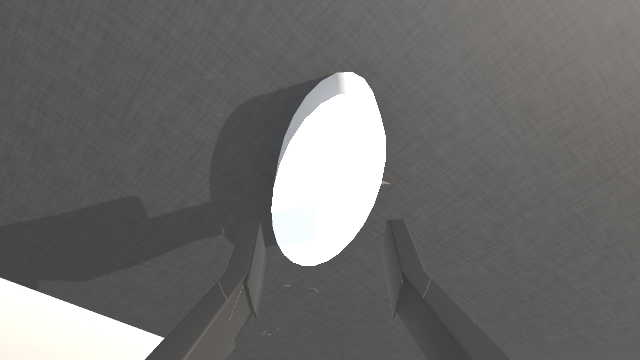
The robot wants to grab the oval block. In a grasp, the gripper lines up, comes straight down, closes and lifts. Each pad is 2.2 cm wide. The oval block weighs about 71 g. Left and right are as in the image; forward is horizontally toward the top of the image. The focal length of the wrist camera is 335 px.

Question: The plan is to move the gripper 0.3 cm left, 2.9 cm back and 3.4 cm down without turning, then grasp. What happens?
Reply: It's held firmly, and lifts cleanly.
